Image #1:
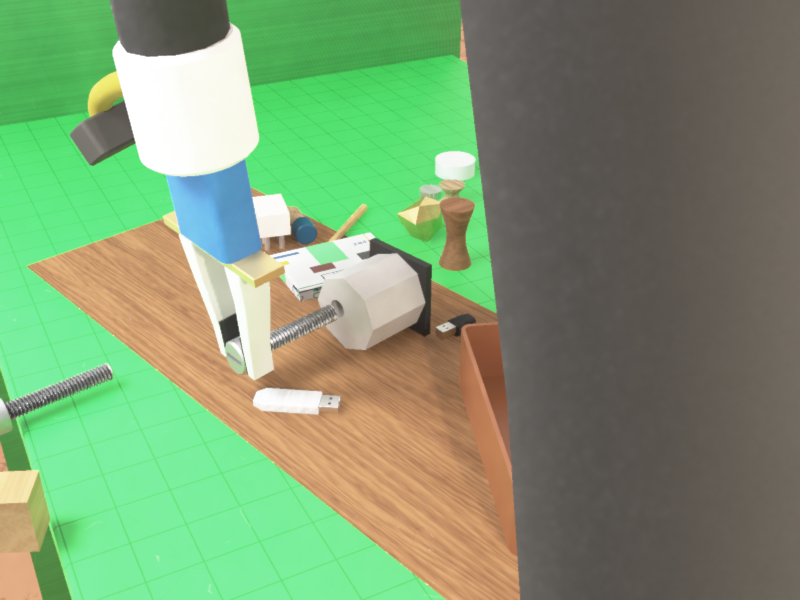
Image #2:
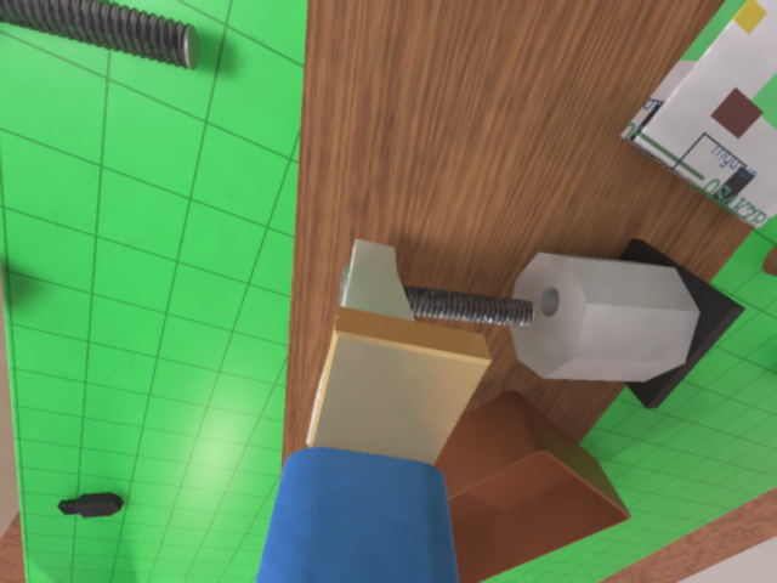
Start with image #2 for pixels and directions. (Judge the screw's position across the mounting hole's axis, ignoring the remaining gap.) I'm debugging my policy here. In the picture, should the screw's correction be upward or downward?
Upward
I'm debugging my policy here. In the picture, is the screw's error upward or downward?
Downward
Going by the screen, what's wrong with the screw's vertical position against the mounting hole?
It's low
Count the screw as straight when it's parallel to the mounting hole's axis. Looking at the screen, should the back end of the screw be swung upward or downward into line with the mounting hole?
downward
